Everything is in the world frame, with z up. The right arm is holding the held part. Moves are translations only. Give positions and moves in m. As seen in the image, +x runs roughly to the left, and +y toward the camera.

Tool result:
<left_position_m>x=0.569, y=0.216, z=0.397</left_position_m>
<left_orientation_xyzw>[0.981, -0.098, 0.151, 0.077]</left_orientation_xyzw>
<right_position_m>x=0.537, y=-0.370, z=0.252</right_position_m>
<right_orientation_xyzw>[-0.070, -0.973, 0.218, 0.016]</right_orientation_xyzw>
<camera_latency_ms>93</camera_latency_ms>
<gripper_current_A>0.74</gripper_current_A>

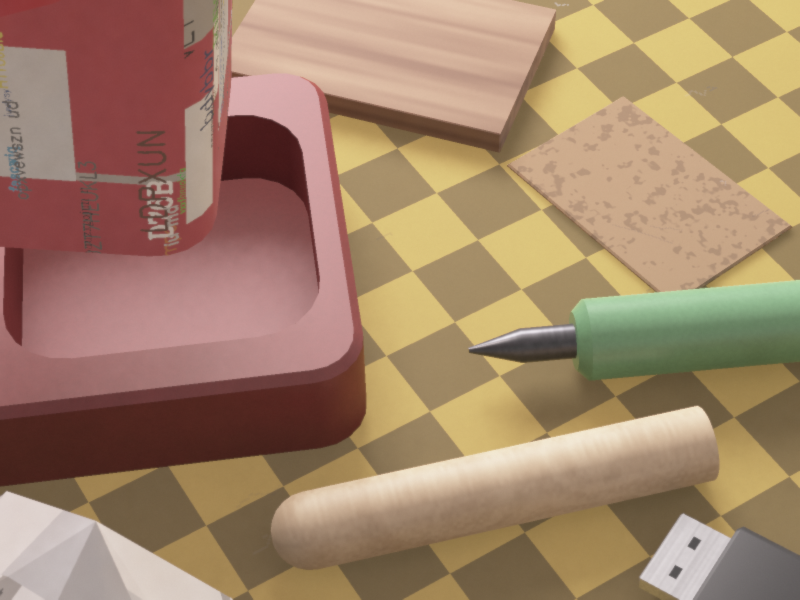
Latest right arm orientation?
[-0.070, -0.973, 0.218, 0.016]

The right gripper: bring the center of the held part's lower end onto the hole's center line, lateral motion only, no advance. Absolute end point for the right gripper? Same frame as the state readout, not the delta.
x=0.526, y=-0.372, z=0.252
